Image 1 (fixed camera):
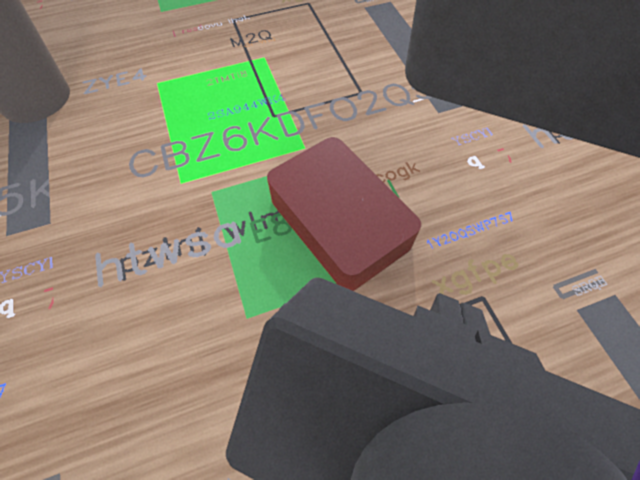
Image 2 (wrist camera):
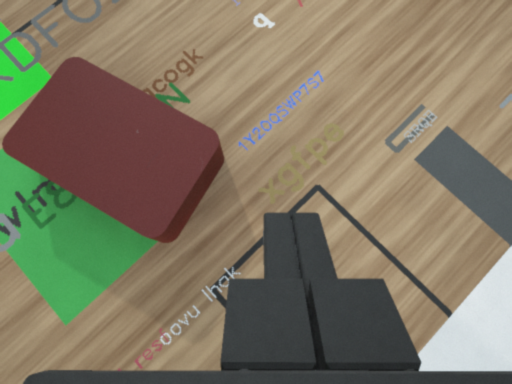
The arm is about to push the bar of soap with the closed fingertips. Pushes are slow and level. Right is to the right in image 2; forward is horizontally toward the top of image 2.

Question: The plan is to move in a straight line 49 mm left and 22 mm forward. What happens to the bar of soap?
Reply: It slides along with almost no turn.
